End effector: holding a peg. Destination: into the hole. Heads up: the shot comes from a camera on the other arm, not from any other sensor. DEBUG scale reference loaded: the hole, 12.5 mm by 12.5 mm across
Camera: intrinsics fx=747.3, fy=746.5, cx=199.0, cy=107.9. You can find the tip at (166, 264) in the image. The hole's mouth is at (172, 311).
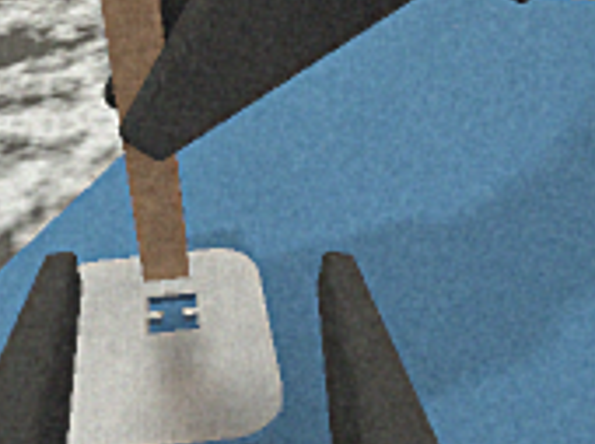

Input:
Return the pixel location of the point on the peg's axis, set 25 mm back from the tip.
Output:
(154, 179)

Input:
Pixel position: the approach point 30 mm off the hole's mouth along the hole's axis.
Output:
(159, 217)

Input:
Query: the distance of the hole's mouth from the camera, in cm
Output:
19.5 cm

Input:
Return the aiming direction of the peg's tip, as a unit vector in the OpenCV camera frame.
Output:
[0.08, 0.86, 0.50]

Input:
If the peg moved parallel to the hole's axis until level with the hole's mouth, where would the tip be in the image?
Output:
(172, 311)

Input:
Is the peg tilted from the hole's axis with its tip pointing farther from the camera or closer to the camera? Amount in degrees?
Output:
0 deg

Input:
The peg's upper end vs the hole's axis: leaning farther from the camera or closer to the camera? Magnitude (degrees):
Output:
0 deg
